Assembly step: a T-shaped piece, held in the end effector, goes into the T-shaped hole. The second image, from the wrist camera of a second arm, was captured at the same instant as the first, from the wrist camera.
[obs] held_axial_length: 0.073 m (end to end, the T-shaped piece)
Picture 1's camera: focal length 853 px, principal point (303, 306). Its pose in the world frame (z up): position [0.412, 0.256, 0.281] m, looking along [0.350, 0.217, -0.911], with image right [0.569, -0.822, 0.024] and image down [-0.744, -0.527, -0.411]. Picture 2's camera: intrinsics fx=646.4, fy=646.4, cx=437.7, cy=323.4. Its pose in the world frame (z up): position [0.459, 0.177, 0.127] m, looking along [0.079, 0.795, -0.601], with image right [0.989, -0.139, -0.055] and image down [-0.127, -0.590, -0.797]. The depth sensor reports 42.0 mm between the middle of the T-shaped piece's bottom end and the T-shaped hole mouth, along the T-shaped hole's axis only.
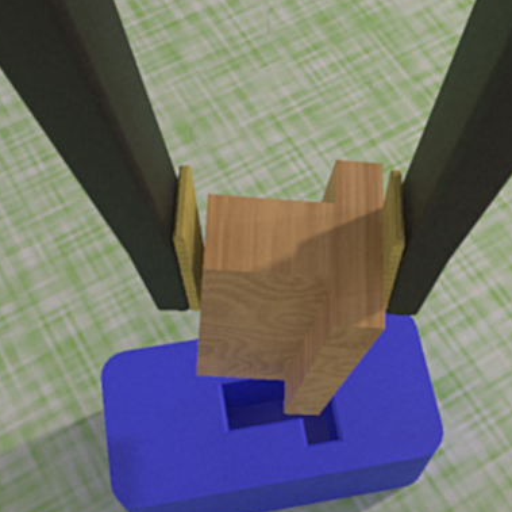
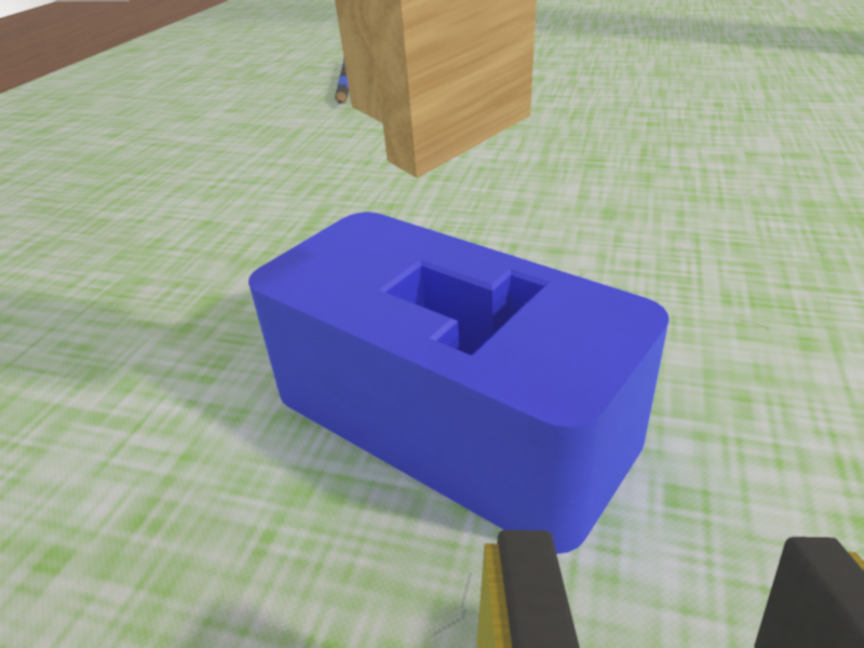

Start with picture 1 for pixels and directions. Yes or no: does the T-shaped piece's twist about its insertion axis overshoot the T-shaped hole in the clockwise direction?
Yes
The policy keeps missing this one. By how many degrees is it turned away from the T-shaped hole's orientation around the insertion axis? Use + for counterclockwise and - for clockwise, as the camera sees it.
-11°
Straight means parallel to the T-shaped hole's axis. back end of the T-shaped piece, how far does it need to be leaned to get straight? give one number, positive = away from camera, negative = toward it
+6°
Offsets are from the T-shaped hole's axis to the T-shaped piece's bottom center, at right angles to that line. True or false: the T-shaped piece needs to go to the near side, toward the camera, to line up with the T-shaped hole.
False
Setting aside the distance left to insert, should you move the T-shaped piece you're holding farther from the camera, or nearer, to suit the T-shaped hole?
Farther
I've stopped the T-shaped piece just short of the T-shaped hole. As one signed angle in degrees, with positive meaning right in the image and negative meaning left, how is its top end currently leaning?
6°
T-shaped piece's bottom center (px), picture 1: (258, 351)
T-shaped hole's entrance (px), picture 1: (276, 397)
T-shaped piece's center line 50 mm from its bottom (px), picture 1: (280, 284)
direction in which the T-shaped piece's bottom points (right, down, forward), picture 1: [-0.13, 0.31, 0.94]
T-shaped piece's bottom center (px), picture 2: (423, 118)
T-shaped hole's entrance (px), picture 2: (453, 294)
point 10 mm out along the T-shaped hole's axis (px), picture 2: (452, 258)
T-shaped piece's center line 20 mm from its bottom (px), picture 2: (415, 16)
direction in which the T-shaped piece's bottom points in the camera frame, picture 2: [0.05, 0.70, 0.71]
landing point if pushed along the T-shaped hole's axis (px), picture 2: (435, 290)
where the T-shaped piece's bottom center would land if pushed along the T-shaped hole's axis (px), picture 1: (262, 403)
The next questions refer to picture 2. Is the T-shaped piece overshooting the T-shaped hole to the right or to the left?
left
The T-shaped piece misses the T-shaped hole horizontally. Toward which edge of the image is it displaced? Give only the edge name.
left
